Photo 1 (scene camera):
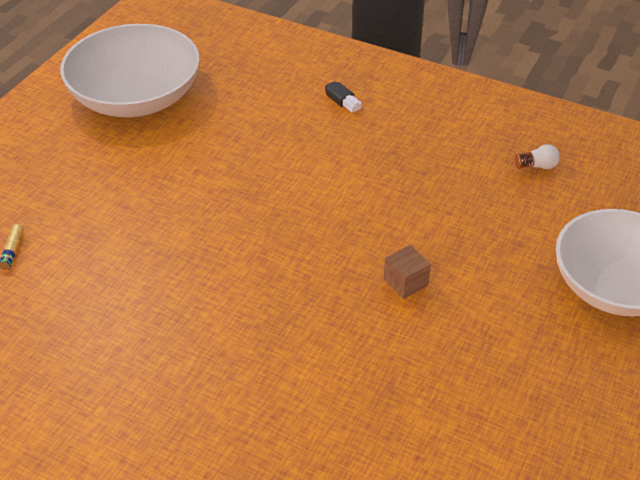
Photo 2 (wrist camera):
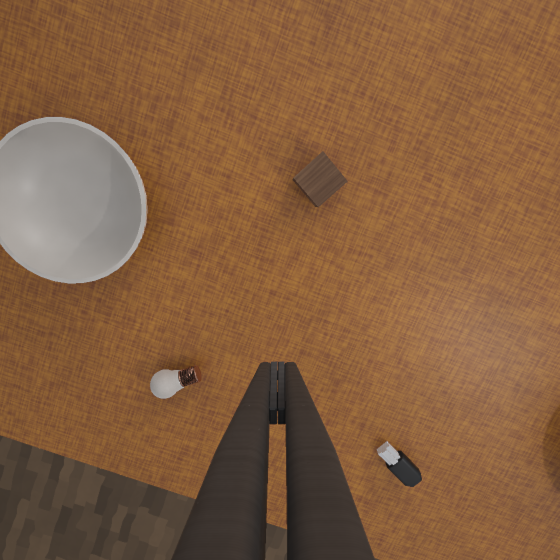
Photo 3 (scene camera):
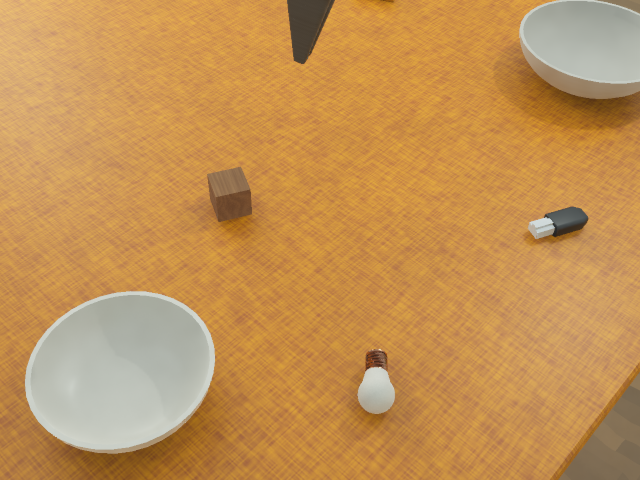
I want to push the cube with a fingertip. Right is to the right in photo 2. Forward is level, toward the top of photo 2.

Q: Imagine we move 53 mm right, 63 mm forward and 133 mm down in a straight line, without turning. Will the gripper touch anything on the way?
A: No.
